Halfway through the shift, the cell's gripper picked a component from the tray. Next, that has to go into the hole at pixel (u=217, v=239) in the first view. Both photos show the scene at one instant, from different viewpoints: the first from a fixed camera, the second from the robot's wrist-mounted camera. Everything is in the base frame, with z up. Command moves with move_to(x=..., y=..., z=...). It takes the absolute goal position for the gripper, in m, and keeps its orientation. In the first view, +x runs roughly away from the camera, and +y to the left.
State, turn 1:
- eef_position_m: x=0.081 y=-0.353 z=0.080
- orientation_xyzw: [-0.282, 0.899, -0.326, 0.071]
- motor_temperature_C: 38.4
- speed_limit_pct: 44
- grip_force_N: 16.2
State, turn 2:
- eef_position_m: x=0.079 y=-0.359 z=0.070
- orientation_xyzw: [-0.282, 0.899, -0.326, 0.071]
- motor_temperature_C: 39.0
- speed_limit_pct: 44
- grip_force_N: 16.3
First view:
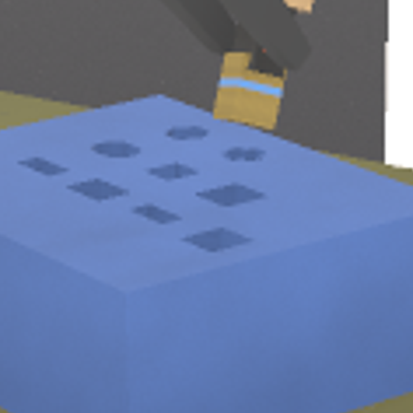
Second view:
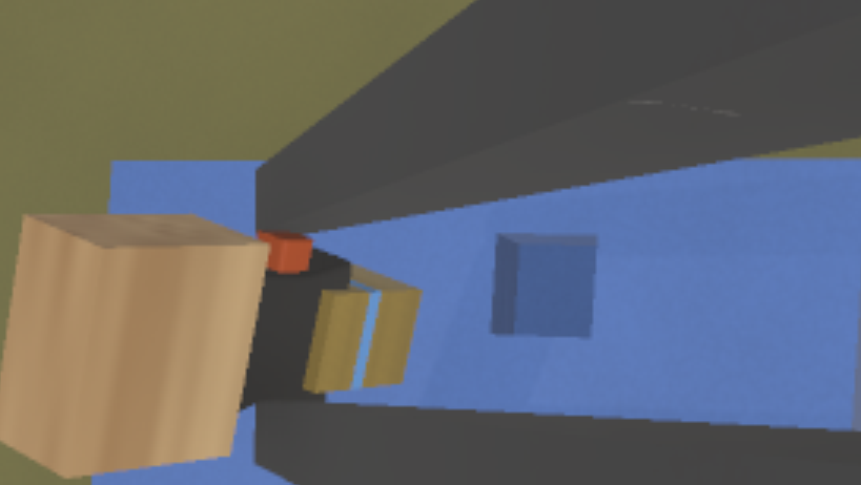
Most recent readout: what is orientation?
[-0.282, 0.899, -0.326, 0.071]

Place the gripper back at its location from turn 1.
move_to(x=0.081, y=-0.353, z=0.080)
